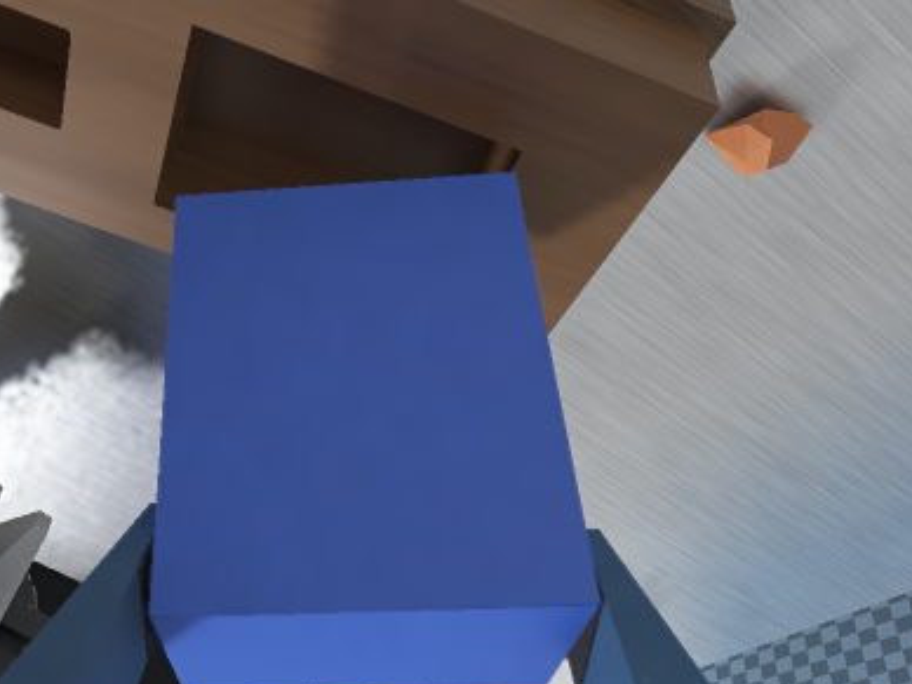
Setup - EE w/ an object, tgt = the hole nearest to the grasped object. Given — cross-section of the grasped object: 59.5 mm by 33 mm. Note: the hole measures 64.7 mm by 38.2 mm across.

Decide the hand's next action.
Swing the object's rear end 11° to the left and 7° toward the viewer, pivoting on its leading end. Turn it 20° clockwise, as seen from its rear end. Shift the object 6.3 mm to the left and 4.6 mm toward the viewer. Then slide it straight in.
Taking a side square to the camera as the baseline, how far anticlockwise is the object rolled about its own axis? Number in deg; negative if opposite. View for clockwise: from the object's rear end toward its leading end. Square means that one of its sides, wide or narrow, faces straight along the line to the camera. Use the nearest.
-3
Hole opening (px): (325, 179)
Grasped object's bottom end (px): (341, 254)
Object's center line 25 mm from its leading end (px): (347, 355)
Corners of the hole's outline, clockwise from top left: (192, 23), (522, 151), (432, 305), (153, 204)
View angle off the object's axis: 44°
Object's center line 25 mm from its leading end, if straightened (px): (324, 338)
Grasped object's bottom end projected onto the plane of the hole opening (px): (351, 206)
